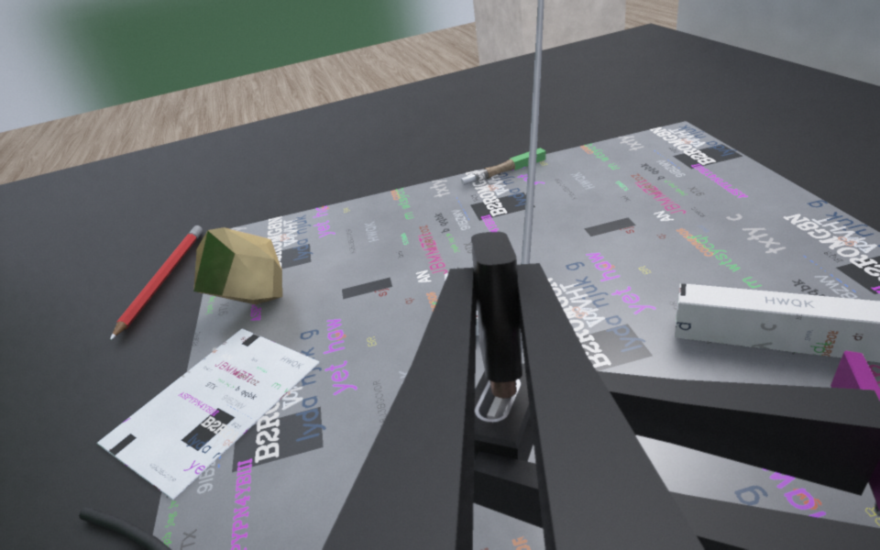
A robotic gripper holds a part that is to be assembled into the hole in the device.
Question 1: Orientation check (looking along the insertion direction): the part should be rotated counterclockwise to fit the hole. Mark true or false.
False
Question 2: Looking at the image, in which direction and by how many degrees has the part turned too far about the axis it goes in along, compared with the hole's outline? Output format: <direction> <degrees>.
counterclockwise 24.0
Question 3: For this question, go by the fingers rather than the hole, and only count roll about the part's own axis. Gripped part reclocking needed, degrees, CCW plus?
-6.2°
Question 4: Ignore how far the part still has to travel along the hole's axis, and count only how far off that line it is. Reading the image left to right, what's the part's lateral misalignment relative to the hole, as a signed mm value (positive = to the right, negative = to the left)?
+1.3 mm
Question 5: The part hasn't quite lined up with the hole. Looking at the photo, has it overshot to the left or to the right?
It has overshot to the right.
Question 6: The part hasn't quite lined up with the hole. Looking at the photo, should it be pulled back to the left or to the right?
It should be pulled back to the left.
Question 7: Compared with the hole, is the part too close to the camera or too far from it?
Too far
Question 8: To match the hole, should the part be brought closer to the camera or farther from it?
Closer
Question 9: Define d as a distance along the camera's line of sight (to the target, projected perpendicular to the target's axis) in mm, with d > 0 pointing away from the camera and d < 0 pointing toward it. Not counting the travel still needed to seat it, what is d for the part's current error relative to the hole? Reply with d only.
4.3
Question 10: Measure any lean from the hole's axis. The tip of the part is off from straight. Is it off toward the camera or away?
toward
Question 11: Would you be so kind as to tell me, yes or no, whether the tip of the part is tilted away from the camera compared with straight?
No
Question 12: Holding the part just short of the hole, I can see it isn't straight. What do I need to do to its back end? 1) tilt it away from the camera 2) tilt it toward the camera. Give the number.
2
